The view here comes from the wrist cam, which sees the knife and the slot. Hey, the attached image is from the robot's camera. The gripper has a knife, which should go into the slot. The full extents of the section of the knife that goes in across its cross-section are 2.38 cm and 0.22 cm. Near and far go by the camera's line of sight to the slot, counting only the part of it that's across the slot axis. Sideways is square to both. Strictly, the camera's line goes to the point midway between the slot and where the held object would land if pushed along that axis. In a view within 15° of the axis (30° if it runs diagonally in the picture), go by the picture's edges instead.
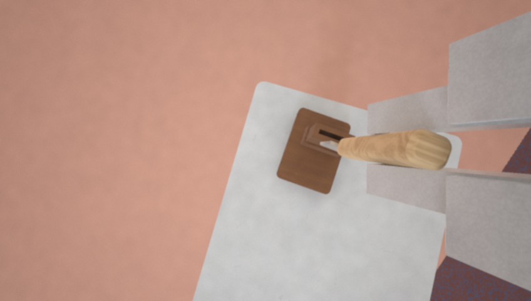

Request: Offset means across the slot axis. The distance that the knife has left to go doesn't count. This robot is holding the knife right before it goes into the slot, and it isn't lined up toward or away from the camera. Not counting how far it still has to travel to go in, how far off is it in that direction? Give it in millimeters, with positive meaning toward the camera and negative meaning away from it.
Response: +6.5 mm

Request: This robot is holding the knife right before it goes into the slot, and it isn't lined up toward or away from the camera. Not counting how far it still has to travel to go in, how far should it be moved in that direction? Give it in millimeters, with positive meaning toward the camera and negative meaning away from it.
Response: -6.5 mm

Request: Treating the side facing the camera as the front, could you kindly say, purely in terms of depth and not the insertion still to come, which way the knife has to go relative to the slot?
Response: Toward the back

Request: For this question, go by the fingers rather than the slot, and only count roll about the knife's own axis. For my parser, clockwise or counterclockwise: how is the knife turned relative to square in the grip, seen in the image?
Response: clockwise

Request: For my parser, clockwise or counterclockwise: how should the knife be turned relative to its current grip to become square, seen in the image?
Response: counterclockwise

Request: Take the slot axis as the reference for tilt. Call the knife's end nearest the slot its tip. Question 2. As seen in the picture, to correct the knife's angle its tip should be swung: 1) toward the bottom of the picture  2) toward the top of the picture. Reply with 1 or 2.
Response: 1

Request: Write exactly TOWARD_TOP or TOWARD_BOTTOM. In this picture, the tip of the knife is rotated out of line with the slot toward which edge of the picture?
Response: TOWARD_TOP

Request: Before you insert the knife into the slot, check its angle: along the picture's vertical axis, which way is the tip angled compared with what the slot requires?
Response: Up

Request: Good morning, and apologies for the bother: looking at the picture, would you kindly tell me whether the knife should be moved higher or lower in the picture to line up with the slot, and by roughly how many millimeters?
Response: Higher, by 8.5 mm

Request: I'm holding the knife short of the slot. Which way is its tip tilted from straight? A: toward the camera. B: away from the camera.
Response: B
